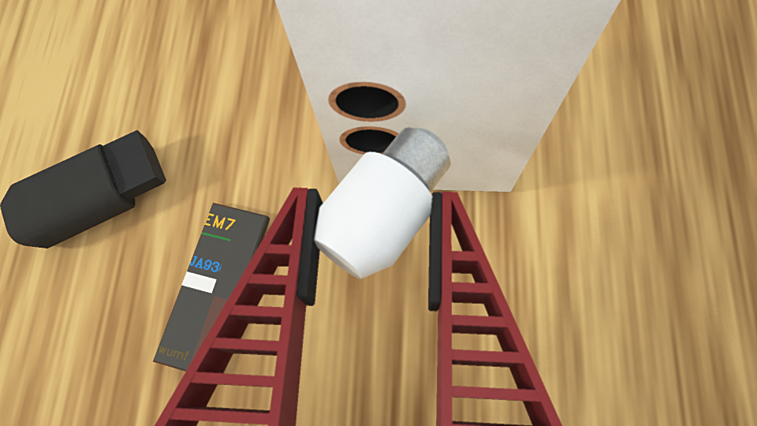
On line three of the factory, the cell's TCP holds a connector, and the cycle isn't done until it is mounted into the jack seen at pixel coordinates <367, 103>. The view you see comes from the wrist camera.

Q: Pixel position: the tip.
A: (430, 143)
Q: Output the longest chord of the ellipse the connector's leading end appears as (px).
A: 42 px
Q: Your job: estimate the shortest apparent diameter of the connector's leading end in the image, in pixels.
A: 18 px
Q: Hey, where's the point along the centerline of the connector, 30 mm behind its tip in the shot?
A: (359, 232)
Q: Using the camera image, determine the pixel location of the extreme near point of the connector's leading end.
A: (432, 132)
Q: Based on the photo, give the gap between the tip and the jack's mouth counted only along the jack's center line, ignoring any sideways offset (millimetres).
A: 8 mm
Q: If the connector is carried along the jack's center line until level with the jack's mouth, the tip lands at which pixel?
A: (431, 115)
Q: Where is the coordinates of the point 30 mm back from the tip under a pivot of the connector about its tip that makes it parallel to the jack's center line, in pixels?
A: (428, 257)
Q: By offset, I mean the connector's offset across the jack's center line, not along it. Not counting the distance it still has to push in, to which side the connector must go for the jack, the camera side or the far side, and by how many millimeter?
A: To the camera side, 5 mm.
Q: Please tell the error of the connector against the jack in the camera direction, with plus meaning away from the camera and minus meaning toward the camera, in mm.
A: +5 mm
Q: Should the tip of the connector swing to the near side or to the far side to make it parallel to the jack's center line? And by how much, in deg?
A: near side, 3°
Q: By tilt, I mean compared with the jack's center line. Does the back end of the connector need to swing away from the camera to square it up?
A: Yes
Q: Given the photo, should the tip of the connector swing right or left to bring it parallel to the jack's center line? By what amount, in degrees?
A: left, 34°
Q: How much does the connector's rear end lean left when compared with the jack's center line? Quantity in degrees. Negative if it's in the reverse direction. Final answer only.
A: 34
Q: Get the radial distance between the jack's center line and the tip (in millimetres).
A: 17 mm
